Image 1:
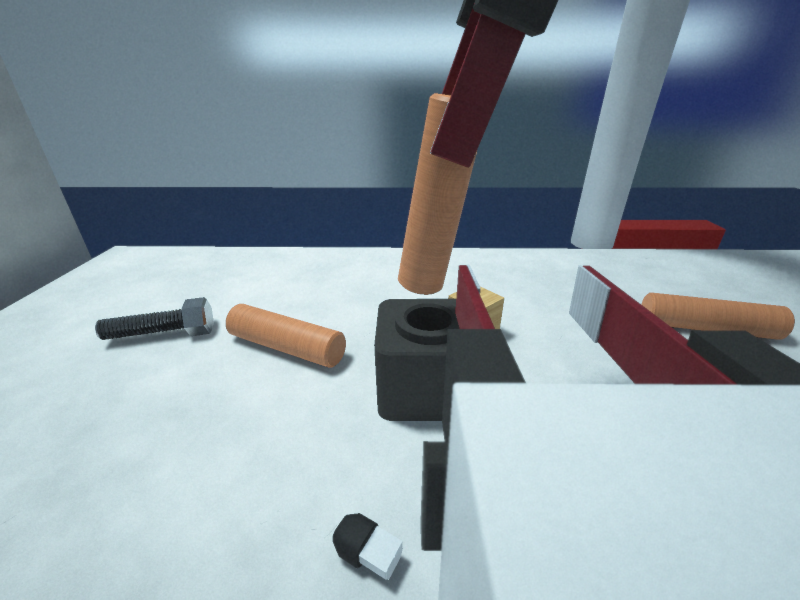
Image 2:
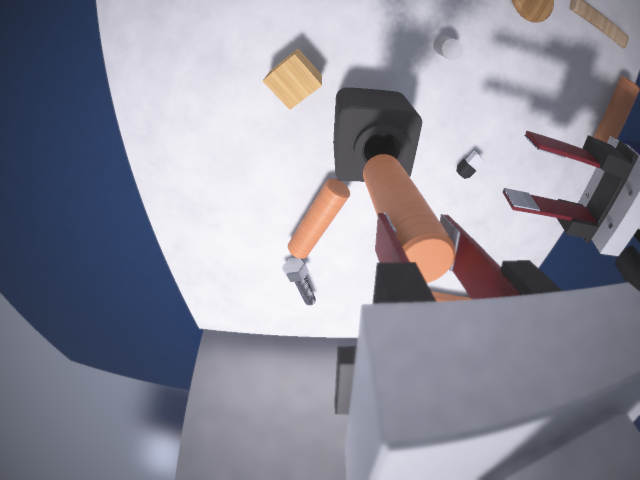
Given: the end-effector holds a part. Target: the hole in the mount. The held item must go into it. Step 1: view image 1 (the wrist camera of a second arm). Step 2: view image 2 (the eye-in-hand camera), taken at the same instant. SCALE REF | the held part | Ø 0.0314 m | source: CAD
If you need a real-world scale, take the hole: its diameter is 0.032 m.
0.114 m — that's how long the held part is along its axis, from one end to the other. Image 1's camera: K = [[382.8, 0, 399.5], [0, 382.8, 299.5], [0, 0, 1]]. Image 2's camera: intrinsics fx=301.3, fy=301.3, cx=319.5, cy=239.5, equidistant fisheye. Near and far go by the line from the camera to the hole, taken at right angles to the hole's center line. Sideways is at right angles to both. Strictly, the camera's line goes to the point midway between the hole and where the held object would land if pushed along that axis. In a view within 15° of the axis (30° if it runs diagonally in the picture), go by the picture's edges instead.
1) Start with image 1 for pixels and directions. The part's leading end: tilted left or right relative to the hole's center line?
Left
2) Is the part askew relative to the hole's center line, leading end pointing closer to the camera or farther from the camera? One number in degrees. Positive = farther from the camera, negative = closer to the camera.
0.5
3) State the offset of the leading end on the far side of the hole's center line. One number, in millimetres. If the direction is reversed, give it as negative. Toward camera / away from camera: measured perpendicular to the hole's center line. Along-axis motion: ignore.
3
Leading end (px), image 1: x=419, y=284
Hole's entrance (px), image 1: x=429, y=316
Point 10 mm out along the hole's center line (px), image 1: x=429, y=304
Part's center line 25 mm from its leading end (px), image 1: x=426, y=250
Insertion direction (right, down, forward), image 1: [0.01, 0.86, 0.50]
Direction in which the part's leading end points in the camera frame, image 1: [-0.16, 0.84, 0.51]
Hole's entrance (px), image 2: x=382, y=151
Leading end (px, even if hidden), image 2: x=382, y=172
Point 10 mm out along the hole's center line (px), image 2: x=384, y=156
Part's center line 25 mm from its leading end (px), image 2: x=388, y=185
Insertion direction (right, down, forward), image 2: [0.01, -0.70, 0.72]
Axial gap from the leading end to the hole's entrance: 24 mm
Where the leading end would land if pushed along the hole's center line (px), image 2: x=377, y=157
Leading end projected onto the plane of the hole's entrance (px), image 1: x=419, y=313
